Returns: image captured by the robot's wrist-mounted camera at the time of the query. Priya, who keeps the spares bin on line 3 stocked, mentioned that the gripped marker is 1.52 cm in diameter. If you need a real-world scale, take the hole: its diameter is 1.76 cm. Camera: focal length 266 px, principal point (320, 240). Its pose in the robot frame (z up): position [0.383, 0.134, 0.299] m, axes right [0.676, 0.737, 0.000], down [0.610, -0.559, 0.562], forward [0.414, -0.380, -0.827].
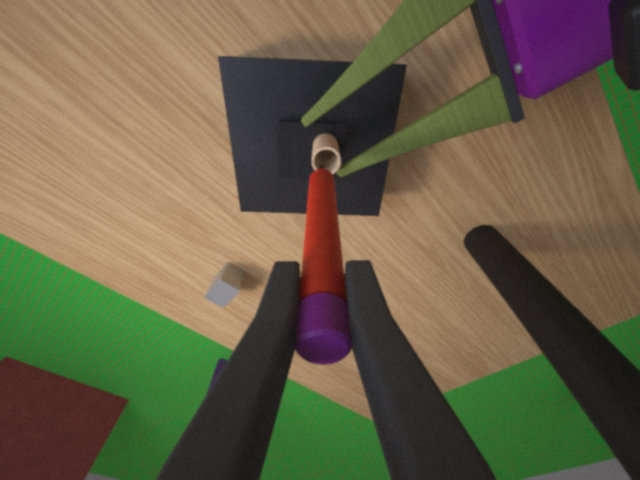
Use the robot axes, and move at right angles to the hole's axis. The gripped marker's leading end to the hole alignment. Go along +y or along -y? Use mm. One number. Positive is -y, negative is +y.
-2.4

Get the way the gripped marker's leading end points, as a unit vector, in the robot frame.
[0.00, 0.01, -1.00]

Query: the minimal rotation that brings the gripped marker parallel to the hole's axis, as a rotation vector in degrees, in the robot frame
[0, 0, 0]

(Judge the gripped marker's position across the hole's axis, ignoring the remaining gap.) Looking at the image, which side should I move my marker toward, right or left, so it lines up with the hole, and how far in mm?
Right, 3.4 mm

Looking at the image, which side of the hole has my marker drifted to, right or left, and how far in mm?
Left, 3.4 mm

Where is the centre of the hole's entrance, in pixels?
(326, 161)

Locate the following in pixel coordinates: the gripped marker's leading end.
(321, 166)

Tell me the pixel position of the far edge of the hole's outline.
(326, 173)

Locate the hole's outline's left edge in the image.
(314, 162)

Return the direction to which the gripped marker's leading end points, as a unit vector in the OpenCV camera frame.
[0.00, -0.57, 0.82]

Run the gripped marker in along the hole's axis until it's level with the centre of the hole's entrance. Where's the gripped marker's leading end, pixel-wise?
(321, 161)

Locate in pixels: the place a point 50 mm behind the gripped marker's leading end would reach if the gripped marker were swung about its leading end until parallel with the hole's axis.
(322, 196)
